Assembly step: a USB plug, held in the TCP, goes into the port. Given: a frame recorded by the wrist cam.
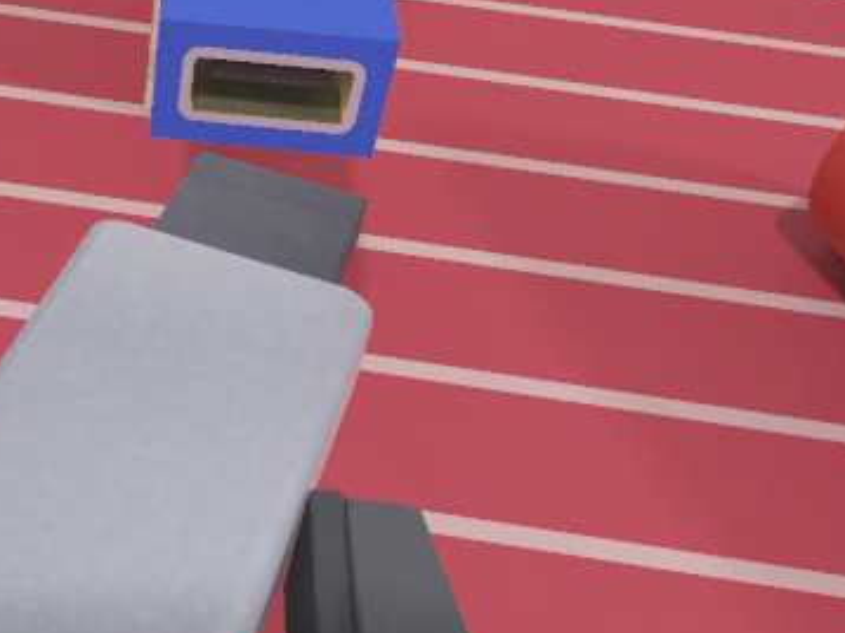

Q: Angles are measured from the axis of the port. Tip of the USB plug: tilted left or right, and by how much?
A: Right by 17°
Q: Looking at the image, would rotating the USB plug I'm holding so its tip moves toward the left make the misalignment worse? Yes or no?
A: No
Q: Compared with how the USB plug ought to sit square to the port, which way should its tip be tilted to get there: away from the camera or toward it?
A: Toward it
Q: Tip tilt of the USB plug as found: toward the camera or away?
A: As found, the tip is tilted 4° away from the camera.
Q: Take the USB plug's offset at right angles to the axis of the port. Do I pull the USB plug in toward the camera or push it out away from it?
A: Push it out away from the camera, 0.8 mm.
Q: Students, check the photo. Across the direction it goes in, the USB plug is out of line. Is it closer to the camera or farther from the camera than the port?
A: Closer
